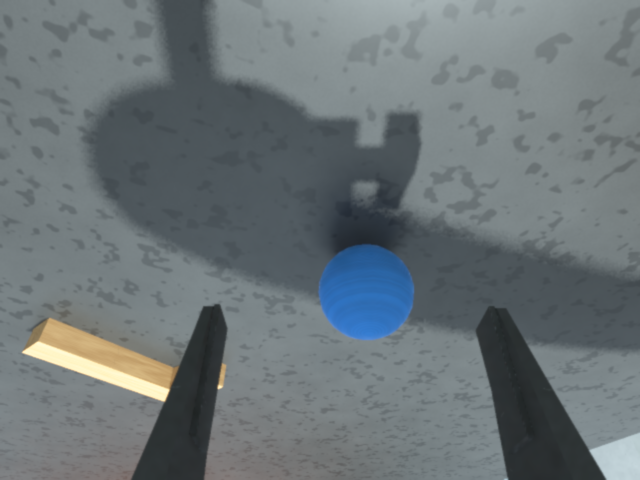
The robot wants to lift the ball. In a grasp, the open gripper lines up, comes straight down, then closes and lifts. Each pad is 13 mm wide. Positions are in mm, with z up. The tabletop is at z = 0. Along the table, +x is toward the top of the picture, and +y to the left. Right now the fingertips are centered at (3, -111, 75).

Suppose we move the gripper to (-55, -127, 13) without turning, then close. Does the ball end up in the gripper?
Yes.

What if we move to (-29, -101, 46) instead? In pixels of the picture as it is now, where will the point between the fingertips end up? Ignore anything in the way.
(318, 293)

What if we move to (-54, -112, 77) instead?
(349, 398)

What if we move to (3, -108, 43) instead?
(339, 234)

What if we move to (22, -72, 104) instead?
(176, 389)
